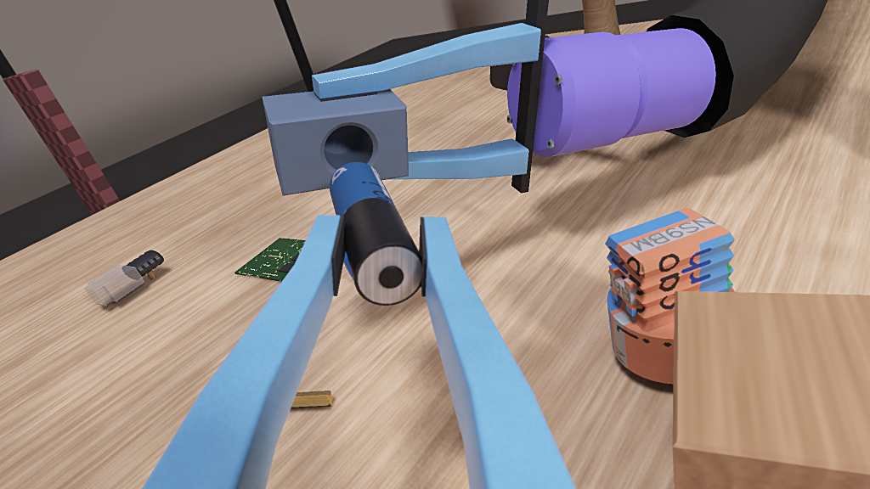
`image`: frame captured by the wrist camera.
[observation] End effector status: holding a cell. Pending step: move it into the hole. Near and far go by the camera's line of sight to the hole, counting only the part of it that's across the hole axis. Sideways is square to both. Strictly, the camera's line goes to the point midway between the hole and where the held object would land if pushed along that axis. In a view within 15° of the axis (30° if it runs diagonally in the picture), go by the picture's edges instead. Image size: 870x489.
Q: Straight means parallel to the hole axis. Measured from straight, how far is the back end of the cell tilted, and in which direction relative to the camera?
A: 5°, toward the camera
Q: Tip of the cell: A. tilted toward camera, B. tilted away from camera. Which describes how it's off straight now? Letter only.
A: B
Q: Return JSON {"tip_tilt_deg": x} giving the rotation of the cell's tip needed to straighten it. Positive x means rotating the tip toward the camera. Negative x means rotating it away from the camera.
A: {"tip_tilt_deg": 5}
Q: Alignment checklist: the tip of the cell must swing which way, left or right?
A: left
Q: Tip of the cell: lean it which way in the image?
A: Left
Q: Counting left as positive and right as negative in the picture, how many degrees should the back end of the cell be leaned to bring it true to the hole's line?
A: -2°
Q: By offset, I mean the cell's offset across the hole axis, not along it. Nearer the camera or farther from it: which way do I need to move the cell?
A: Nearer the camera.
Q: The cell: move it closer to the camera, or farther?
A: Closer
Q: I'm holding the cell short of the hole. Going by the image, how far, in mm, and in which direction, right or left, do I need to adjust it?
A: 5 mm, right
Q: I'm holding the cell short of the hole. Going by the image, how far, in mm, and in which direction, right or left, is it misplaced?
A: 5 mm, left
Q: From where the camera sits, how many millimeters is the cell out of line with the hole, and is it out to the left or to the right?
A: 5 mm, to the left
